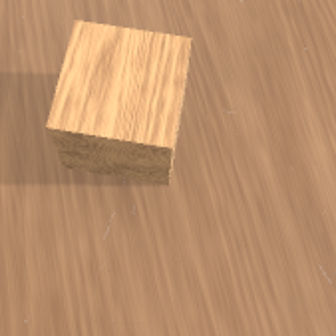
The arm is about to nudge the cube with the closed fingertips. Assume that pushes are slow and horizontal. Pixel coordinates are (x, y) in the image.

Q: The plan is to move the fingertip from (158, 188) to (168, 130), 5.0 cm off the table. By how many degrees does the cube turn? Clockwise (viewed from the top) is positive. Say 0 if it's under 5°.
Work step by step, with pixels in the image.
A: In the image, it goes mostly up.
The center of mass is at (124, 106). Projected to the push's height, it's at (122, 90).
The push's line passes right of the center of mass.
Pushing up, right of the center of mass, turns it counterclockwise.
Answer: -23
